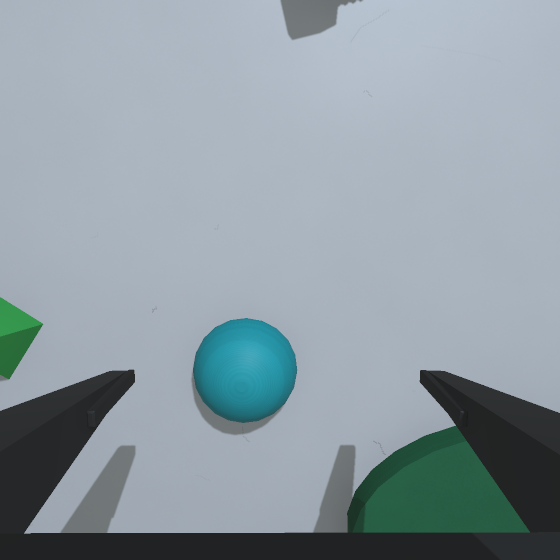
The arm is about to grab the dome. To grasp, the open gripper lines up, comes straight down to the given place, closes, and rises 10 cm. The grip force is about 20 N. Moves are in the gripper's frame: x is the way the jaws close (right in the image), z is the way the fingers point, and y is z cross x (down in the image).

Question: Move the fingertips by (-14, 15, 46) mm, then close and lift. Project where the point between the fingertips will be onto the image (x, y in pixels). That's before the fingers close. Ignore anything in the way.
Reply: (241, 374)

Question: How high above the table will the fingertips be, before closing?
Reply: 14 mm

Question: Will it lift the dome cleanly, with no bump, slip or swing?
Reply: No
